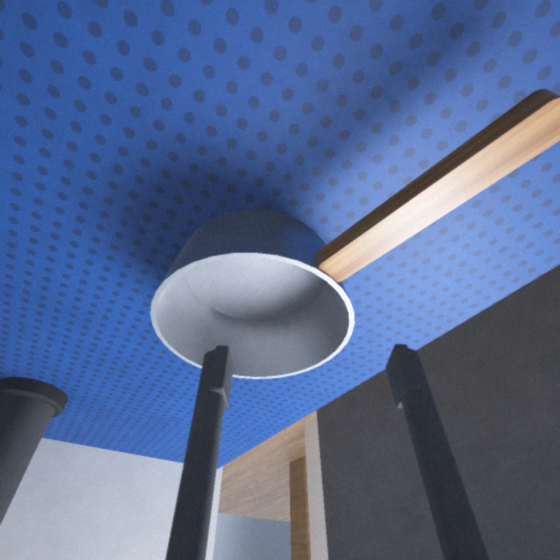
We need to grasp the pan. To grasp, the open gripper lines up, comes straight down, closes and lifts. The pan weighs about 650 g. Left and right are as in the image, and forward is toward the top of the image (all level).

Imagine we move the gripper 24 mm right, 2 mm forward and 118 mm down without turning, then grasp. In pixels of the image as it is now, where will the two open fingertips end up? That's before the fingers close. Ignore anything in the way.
[288, 193] and [383, 192]

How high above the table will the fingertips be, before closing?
30 mm

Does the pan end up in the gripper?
No.

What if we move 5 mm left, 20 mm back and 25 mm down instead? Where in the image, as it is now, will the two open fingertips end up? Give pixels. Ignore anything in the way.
[231, 334] and [356, 333]

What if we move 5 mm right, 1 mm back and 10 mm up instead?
[241, 381] and [407, 380]

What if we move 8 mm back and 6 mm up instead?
[231, 381] and [388, 380]

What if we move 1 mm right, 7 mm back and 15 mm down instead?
[239, 335] and [380, 334]

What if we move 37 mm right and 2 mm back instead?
[327, 359] and [483, 358]

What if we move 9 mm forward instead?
[228, 342] and [395, 341]

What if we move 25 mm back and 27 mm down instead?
[242, 336] and [363, 336]

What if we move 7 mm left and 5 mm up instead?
[210, 368] and [372, 367]
